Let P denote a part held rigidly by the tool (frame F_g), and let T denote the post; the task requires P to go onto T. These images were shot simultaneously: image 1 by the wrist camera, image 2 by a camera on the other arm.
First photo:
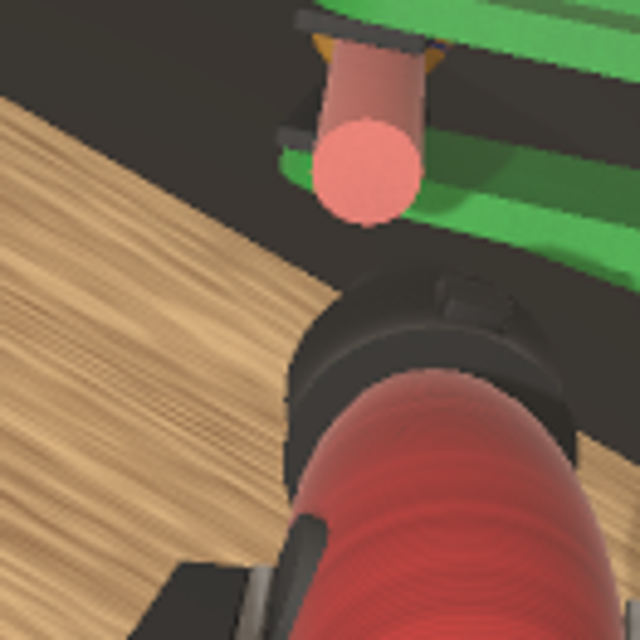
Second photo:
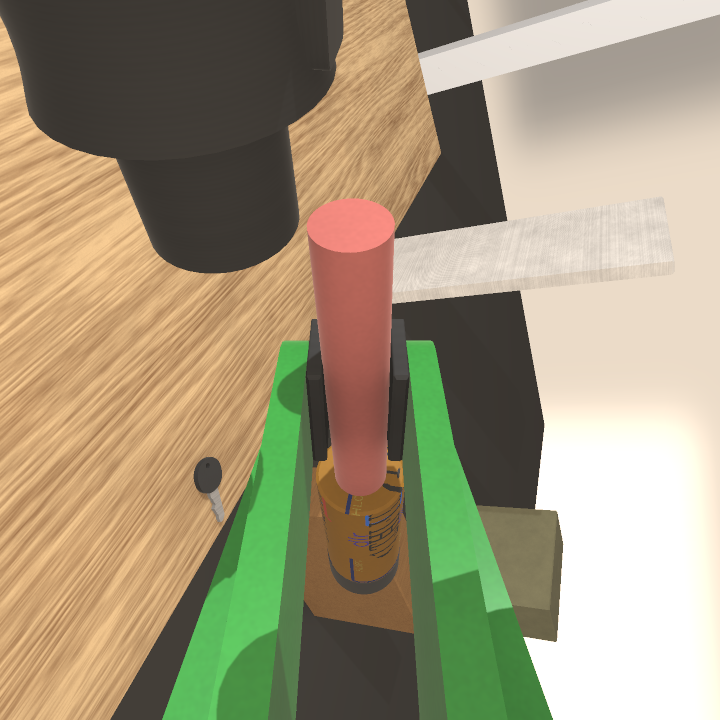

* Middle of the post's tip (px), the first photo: [366, 172]
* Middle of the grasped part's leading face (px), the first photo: [414, 328]
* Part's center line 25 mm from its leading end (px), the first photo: [428, 446]
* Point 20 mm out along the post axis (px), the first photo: [358, 246]
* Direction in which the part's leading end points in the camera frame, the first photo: [-0.02, -0.45, 0.89]
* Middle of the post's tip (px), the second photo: [350, 224]
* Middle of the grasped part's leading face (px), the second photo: [225, 222]
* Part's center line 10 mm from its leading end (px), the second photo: [201, 133]
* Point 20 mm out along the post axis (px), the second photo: [343, 41]
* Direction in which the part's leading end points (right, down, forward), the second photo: [0.02, 0.59, 0.81]
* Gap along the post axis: 5.7 mm
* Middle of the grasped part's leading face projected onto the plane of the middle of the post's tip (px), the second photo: [236, 265]
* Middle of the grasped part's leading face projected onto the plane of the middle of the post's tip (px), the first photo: [415, 306]
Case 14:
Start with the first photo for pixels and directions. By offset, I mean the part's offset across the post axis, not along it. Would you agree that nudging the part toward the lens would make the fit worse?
No
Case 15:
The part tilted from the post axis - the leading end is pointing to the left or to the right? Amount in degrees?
3.3 degrees left
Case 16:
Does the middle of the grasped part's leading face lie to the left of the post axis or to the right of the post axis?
Right
